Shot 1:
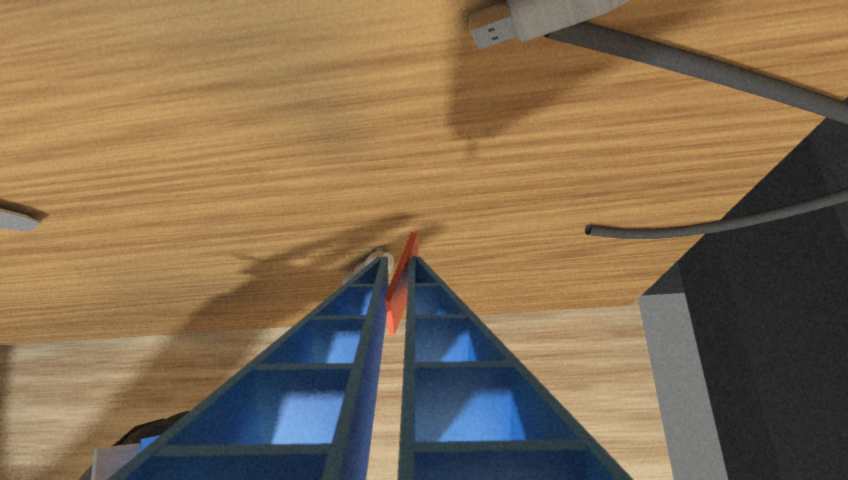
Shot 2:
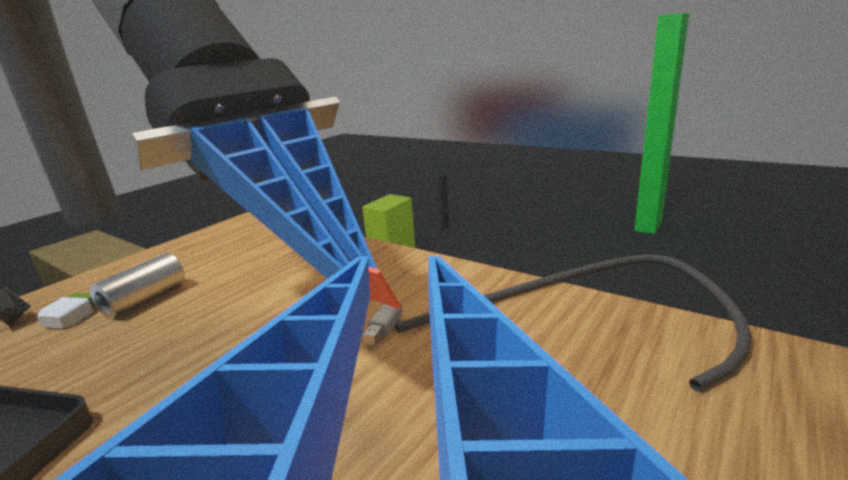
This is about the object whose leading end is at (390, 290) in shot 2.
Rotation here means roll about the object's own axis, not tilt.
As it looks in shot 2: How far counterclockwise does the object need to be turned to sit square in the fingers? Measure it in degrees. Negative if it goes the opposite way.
-20

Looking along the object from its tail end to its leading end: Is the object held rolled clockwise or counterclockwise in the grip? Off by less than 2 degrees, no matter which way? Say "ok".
Clockwise

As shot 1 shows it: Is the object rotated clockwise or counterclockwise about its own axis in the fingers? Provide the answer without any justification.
Clockwise

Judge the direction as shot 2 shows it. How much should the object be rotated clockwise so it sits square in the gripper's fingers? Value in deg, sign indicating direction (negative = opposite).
20
